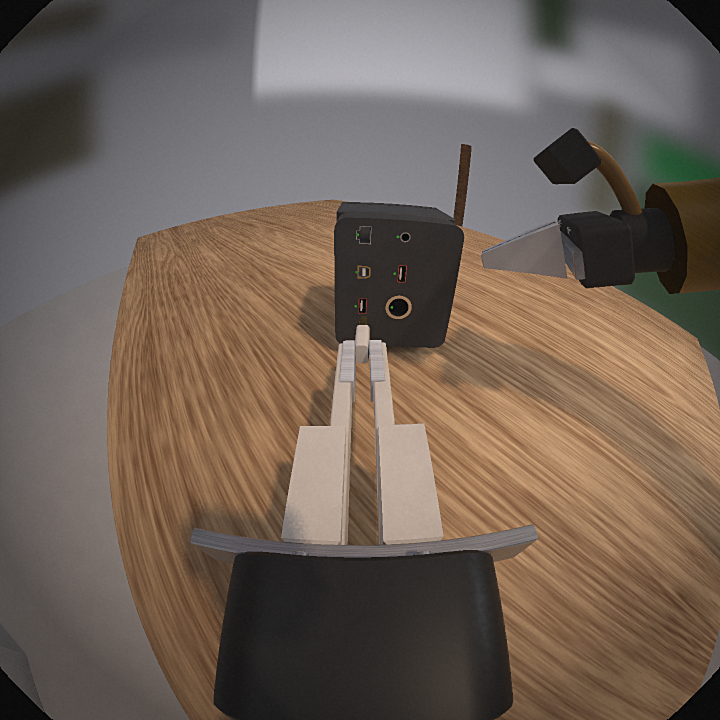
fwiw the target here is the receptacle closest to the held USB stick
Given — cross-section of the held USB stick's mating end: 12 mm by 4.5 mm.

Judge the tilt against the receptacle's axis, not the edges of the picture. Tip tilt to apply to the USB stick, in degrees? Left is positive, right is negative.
+2°
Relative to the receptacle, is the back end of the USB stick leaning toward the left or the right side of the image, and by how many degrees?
Toward the left side, 2 degrees
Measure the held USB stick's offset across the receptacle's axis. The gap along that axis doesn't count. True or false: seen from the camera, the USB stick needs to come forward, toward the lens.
False
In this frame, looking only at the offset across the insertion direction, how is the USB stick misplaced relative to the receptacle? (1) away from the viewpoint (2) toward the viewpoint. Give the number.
2
